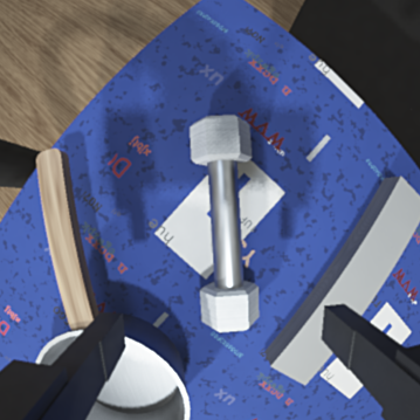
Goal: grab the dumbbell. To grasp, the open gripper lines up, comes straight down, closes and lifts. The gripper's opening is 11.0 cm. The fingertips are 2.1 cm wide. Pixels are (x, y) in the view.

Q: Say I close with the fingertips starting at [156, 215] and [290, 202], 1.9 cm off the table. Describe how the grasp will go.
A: It's held firmly, and lifts cleanly.
